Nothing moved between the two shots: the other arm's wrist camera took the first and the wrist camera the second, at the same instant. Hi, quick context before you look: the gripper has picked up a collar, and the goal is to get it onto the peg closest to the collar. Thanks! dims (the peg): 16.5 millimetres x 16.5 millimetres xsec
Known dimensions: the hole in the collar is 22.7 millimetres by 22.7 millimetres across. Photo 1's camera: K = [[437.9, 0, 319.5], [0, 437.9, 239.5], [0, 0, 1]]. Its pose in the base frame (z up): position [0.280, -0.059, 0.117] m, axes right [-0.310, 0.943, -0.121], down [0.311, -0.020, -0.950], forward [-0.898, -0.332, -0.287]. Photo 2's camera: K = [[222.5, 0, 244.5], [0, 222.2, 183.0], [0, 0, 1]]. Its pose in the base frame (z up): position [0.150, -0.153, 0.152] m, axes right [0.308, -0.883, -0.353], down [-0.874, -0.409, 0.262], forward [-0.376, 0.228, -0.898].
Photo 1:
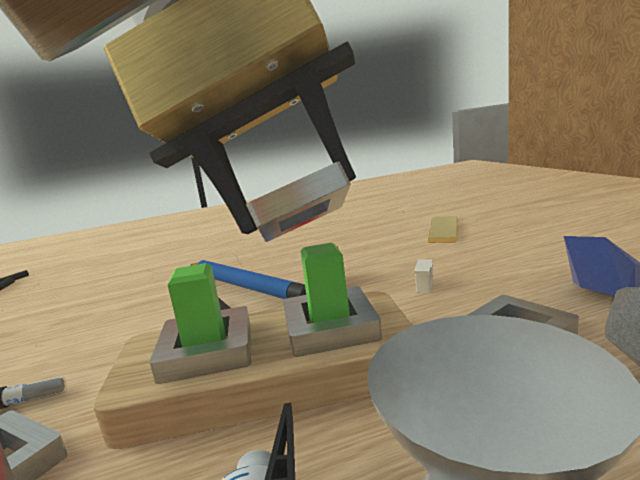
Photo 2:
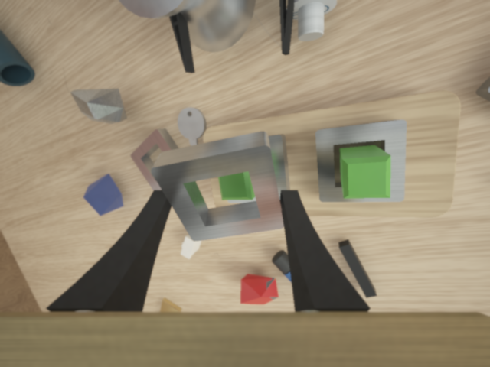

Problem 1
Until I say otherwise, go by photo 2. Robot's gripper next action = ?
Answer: Swing the collar's back end 19° left and 22° toward the top of the picture, pivoting on its leading end. Shift the collar 4.7 mm left and 5.3 mm toward the bottom of the picture. Then push it straight on.

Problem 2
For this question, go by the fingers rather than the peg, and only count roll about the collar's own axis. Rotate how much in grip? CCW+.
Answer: -13°
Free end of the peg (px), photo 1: [320, 248]
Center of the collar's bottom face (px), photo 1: [304, 216]
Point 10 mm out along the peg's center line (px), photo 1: [317, 226]
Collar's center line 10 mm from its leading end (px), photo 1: [294, 195]
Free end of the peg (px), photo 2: [232, 184]
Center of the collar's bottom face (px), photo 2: [226, 184]
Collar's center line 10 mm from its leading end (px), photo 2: [224, 201]
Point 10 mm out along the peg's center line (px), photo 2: [223, 191]
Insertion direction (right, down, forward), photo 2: [0.35, -0.26, 0.90]
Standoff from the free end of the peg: 16.7 mm
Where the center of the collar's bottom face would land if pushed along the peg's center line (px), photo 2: [241, 174]
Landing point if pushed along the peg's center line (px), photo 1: [309, 253]

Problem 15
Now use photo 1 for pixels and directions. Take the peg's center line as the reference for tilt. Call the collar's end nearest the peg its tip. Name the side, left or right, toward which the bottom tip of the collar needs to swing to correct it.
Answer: left

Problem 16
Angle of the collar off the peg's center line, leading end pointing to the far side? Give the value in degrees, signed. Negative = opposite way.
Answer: -24
